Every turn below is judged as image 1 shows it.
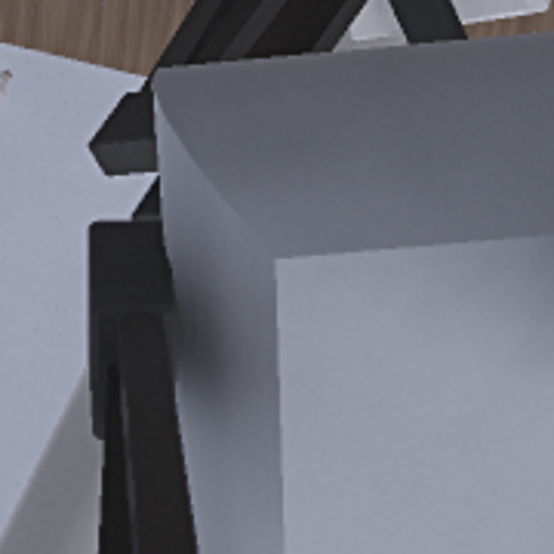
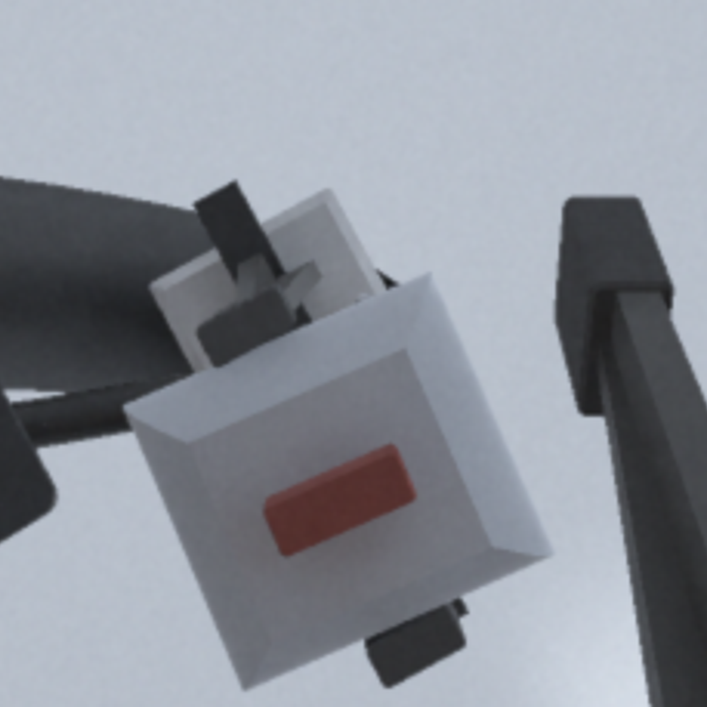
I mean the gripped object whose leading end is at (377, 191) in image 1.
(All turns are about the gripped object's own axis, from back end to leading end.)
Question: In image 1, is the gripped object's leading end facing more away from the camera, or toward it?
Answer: Away
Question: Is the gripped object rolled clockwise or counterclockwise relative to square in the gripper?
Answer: Counterclockwise
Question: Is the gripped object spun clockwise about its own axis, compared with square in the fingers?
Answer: No
